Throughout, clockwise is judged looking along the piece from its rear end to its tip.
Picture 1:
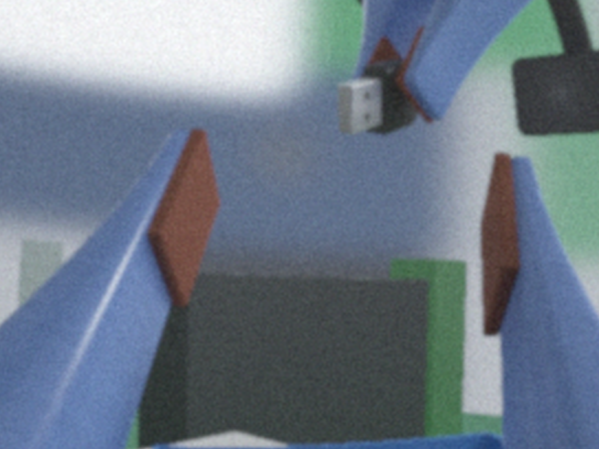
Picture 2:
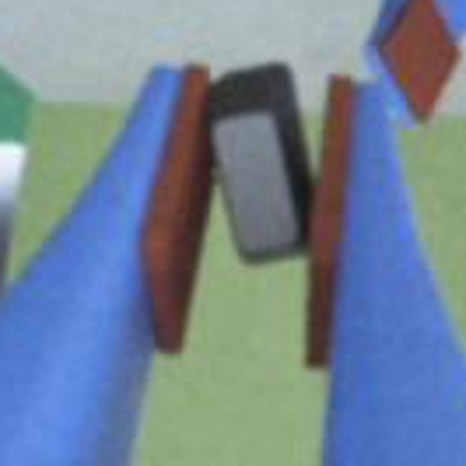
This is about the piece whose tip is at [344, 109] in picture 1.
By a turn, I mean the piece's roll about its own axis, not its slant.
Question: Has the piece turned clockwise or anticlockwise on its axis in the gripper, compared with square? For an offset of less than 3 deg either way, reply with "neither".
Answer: Anticlockwise
